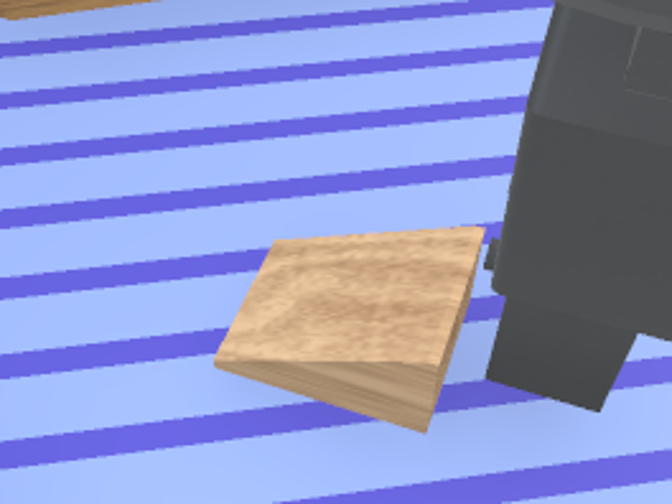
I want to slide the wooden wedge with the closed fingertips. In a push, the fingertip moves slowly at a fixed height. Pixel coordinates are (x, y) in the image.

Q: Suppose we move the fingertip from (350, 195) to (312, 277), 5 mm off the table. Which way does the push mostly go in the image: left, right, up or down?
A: down

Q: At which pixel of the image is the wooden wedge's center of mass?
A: (373, 318)

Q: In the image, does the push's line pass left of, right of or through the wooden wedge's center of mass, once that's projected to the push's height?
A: Left of it

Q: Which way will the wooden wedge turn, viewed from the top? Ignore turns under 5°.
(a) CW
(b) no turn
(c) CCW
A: c
